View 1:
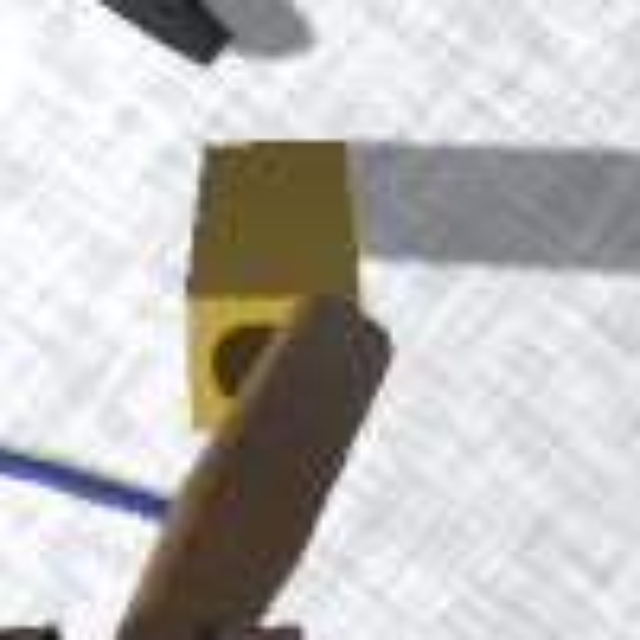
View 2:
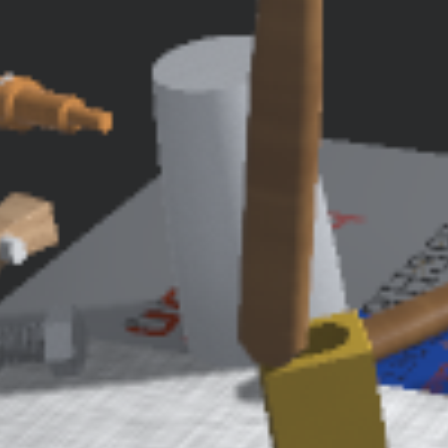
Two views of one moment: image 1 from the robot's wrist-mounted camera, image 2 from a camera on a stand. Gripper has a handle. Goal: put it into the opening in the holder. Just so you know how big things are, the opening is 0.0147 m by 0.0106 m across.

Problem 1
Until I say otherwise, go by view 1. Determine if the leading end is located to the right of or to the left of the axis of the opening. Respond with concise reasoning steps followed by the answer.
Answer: Leading end at (345, 328), opening at (274, 365)
Gap along the axis ≈ 0.9 mm
Pushed straight in, it lands at (344, 326)
Its miss has a component of 71.9 px right
Scale that way ≈ 8.64 px/mm
Offset = 71.9 / 8.64 = 8.3 mm
Answer: right
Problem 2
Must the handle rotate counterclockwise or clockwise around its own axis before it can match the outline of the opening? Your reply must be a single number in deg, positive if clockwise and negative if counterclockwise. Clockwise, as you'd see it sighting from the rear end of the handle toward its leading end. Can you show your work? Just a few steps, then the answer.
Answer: Across its leading end, its midline runs from (316, 310) to (373, 346)
Matched to the opening, that would run from (311, 327) to (378, 330)
So it's rolled about 31° clockwise
Answer: -31
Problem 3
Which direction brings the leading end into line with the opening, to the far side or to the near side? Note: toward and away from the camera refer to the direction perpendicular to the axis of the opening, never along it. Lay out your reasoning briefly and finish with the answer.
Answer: View 1: leading end at (345, 328), opening at (274, 365)
View 2: leading end at (271, 358), opening at (311, 340)
Let g be the gap along the axis, d the offset away from view 1's camera, and s the offset to the right in view 1
s ≈ 8.3 mm
In view 1 it looks -4.3 mm out along the axis: 0.34 g + 0.94 d - 0.04 s = -4.3
In view 2 it looks -2.0 mm out along the axis: 0.86 g + 0.51 d - 0.06 s = -2.0
Solving: g = 1.0 mm, d = -4.6 mm
Answer: far side
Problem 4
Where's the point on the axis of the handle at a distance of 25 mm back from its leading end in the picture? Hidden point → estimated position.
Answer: (304, 404)
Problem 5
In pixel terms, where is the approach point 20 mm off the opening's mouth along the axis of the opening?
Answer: (274, 428)
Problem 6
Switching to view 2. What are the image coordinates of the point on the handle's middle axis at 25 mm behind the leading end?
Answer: (277, 239)
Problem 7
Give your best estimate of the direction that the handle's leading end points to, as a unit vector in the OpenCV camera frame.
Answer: [-0.13, 0.91, 0.39]
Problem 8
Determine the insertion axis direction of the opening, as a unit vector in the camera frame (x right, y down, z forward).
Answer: [0.05, 0.89, 0.45]
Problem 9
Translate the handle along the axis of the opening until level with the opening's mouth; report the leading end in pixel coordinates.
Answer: (271, 362)
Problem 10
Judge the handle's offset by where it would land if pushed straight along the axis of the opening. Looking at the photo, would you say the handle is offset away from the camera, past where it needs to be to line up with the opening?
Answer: No
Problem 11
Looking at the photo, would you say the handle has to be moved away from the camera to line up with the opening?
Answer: Yes
